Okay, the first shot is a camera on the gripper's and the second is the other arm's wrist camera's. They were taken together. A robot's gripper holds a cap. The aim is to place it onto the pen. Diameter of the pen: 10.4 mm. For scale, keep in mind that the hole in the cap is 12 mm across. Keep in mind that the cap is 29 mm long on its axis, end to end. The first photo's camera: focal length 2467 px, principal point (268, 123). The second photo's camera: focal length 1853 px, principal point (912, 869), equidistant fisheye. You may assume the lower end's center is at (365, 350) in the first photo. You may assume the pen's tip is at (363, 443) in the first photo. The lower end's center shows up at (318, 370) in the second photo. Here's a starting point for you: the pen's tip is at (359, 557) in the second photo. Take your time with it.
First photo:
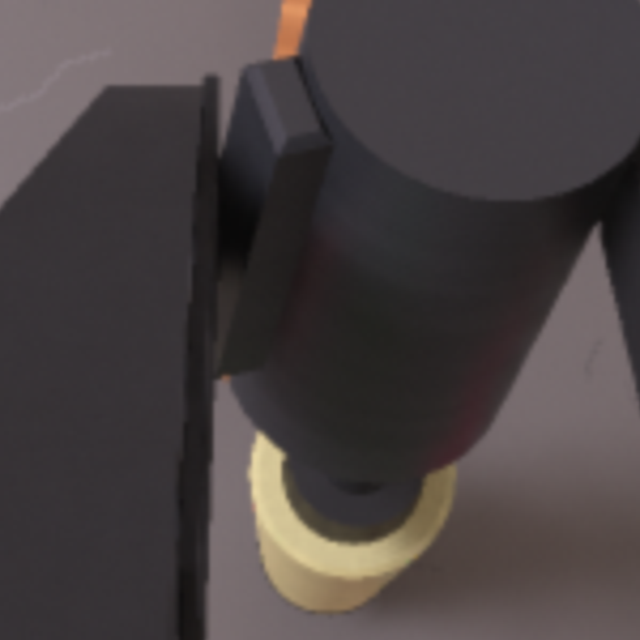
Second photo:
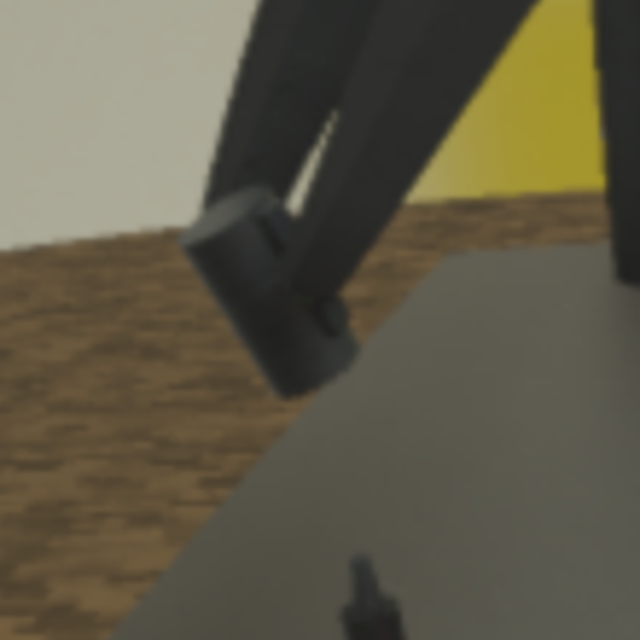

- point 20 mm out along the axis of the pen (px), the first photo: (374, 410)
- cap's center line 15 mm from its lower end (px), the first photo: (421, 206)
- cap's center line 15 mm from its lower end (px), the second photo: (268, 290)
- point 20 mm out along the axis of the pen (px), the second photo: (337, 439)
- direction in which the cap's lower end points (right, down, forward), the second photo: [0.34, 0.66, 0.67]
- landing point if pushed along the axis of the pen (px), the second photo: (353, 563)
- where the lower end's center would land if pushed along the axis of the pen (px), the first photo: (348, 415)

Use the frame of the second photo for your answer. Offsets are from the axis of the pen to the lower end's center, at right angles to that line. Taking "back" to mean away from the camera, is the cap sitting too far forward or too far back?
too far forward

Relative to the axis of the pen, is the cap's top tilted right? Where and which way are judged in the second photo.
no

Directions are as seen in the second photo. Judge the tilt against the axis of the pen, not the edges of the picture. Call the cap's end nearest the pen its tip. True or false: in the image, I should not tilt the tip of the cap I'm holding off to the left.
False

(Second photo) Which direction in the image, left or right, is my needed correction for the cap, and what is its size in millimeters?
Right, 1.0 mm

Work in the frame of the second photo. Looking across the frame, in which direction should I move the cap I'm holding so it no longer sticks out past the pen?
To the right.

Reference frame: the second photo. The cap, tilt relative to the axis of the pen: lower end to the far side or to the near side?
far side

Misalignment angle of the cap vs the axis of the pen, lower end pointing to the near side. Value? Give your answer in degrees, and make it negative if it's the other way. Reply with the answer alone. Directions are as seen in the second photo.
-3

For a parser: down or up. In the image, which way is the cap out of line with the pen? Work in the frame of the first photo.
up
